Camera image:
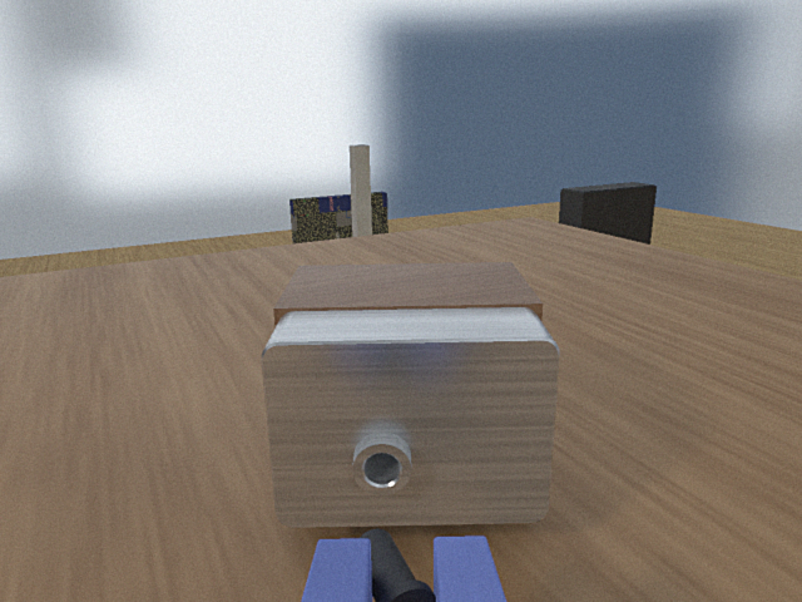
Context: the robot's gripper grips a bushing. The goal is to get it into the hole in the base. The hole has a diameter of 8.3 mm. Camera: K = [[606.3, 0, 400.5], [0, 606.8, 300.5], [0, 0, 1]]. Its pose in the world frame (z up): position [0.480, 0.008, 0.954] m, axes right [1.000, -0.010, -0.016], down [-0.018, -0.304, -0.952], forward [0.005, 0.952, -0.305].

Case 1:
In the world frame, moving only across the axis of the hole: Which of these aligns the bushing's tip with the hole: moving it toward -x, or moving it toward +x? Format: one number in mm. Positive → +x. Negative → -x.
0.8
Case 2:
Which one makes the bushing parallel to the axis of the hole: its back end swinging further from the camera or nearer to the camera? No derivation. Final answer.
further
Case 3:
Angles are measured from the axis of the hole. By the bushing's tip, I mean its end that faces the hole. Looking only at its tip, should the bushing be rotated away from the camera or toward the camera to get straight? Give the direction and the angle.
Toward the camera, 3°
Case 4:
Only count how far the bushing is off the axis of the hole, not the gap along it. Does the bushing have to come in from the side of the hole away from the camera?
No
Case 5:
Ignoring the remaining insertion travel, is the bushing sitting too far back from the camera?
No.
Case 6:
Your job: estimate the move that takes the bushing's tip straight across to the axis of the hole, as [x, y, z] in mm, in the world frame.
[0.8, 0.0, -5.3]
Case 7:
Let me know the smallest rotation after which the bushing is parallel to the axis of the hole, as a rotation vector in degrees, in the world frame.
[2, 0, -21]
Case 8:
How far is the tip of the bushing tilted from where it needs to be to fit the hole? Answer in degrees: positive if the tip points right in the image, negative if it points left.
-21°
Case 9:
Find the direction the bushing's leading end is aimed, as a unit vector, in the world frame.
[-0.35, 0.94, -0.03]
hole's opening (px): [382, 470]
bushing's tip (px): [373, 547]
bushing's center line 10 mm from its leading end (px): [393, 585]
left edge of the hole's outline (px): [363, 469]
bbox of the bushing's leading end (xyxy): [353, 528, 392, 565]
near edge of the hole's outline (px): [382, 454]
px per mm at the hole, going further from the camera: 3.8
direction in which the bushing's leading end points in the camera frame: [-0.36, -0.25, 0.90]
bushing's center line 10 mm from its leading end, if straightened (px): [371, 590]
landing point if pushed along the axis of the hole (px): [377, 449]
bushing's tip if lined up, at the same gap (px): [378, 571]
